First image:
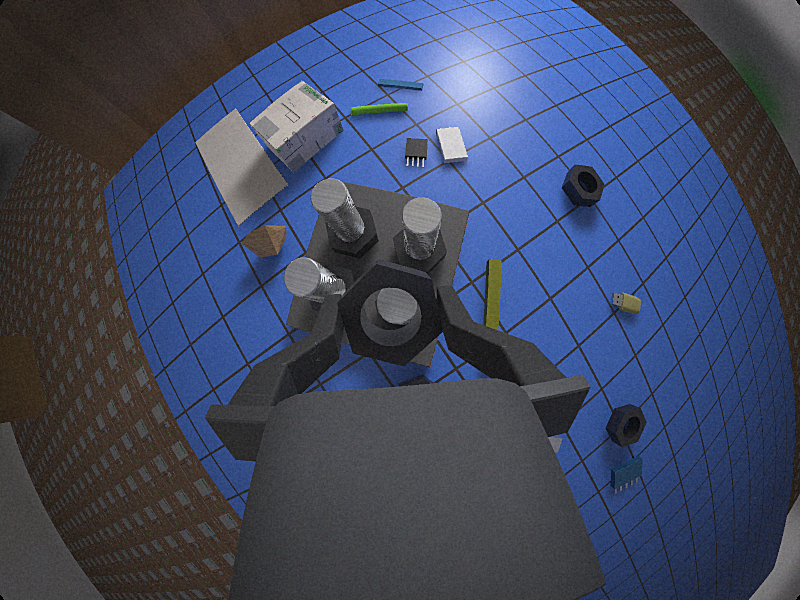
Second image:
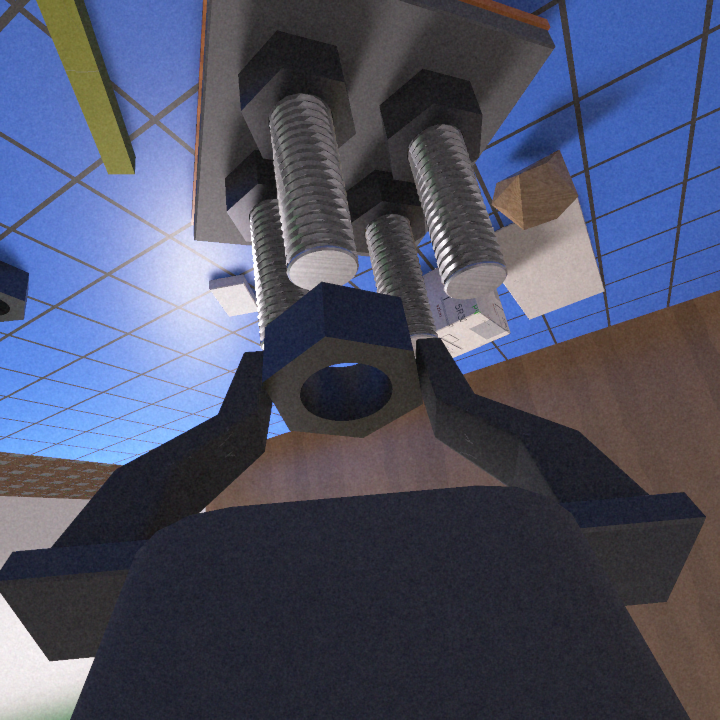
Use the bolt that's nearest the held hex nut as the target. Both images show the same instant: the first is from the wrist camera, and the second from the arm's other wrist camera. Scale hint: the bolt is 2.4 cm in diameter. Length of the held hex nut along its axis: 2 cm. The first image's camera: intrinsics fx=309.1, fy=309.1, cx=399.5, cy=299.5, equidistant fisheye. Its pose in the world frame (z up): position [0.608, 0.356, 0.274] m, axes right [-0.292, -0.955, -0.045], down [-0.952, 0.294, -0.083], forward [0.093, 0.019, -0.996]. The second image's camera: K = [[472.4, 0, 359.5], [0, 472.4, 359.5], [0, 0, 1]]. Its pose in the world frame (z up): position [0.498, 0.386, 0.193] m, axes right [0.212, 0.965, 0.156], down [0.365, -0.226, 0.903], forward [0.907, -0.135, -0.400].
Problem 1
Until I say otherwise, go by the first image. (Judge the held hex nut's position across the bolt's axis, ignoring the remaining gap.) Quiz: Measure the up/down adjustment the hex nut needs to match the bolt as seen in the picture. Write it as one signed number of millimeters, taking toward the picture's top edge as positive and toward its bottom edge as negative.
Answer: +3 mm
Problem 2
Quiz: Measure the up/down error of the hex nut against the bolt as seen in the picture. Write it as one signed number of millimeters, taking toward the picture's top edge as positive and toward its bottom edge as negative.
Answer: -3 mm
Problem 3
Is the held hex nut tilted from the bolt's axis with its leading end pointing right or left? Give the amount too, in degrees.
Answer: 4° left
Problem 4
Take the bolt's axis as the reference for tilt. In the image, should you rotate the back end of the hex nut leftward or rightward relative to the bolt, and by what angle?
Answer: Leftward, 4°
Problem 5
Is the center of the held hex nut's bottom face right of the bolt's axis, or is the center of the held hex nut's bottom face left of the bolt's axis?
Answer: left
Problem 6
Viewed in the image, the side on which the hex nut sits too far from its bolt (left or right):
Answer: Left
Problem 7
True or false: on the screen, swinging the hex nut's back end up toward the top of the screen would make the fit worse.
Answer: False
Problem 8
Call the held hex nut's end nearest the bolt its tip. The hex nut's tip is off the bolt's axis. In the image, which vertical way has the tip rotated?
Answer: Up
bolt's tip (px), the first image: (397, 302)
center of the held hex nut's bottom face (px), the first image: (390, 305)
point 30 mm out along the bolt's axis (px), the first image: (394, 297)
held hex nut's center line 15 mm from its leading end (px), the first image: (390, 314)
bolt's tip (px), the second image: (323, 271)
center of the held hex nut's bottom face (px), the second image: (341, 339)
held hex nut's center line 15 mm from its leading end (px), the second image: (345, 378)
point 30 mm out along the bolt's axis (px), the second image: (336, 356)
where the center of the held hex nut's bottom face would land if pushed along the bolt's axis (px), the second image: (329, 265)
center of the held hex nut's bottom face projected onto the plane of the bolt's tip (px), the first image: (394, 308)
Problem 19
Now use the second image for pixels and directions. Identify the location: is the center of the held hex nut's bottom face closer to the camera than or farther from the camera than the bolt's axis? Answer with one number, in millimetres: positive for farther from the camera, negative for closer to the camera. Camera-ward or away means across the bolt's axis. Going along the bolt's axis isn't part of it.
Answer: -3
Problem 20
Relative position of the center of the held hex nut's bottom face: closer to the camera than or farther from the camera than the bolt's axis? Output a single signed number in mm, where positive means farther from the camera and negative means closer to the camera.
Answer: -3
